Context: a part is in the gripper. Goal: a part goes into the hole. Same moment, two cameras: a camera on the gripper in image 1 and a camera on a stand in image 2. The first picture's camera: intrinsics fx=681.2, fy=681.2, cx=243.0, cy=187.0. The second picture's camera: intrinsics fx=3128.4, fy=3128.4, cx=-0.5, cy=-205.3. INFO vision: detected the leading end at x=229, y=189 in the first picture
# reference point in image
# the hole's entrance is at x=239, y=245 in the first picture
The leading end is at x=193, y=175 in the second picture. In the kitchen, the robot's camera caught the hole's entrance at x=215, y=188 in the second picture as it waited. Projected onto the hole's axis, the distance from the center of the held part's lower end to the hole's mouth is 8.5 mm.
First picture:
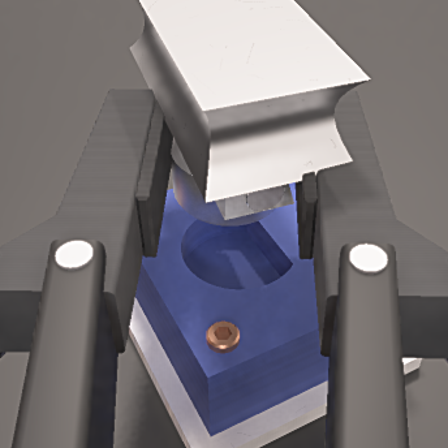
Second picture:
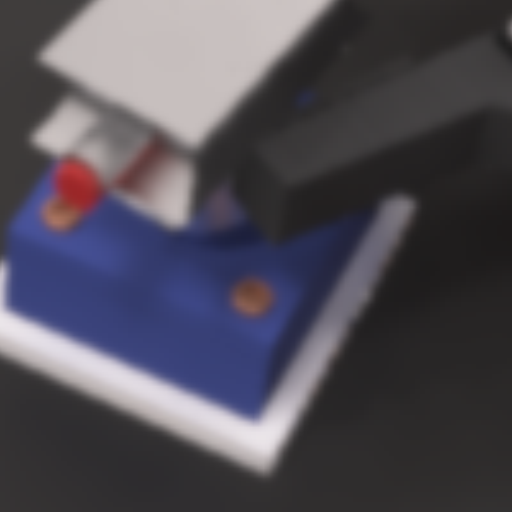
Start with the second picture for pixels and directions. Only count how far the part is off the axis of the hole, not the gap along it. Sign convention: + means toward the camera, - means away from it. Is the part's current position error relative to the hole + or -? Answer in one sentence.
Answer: The error is +.
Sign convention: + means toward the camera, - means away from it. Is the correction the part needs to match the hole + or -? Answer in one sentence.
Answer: The correction is -.
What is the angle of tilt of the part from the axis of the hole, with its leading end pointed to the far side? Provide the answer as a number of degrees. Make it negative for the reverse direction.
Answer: 0
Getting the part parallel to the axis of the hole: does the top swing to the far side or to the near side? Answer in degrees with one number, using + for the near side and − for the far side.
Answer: 0
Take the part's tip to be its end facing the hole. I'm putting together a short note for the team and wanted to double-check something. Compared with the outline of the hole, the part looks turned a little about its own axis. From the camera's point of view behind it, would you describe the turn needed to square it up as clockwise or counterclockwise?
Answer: Counterclockwise
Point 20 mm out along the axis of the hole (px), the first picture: x=239, y=163
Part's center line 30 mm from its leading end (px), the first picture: x=230, y=48
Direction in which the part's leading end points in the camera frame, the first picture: [-0.01, 0.77, 0.64]
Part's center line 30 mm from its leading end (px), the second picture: x=213, y=24
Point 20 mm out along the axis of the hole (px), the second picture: x=231, y=92
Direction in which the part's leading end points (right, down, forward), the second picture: [-0.05, 0.75, 0.66]
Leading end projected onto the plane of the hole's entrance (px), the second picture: x=187, y=215
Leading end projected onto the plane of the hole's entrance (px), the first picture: x=230, y=222
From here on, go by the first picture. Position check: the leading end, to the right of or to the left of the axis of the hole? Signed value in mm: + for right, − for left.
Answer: -2
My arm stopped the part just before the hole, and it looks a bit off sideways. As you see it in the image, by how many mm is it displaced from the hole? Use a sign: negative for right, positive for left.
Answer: +2 mm
